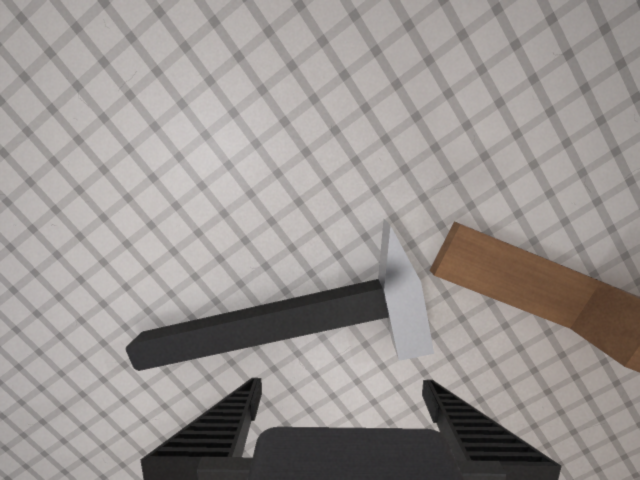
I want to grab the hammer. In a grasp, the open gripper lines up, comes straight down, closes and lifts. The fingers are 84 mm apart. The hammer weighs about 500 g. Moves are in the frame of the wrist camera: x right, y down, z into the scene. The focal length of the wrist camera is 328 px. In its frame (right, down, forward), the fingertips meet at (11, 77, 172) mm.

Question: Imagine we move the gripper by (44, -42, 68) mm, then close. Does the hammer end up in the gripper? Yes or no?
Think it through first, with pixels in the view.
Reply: Open fingertips: (338, 286) and (453, 287)
Their height above the table: 18 mm
Way in: clear.
The fingers overlap it by 9 mm from their tips.
Width at the pads: 36 mm
Once gripped, the pads press on it about 10° from head-on.
Weight: about 500 g
Center of mass: (385, 302), 16 mm horizontally from the middle of where it's gripped
The pads can hold that.
Answer: Yes

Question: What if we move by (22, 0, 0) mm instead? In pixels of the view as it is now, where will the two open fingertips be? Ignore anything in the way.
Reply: (304, 385) and (464, 387)

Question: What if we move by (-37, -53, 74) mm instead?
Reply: (230, 270) and (342, 271)

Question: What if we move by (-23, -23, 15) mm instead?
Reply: (226, 333) and (374, 335)

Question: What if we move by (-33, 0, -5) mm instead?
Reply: (195, 389) and (360, 391)

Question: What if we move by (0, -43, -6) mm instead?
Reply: (259, 306) and (425, 308)
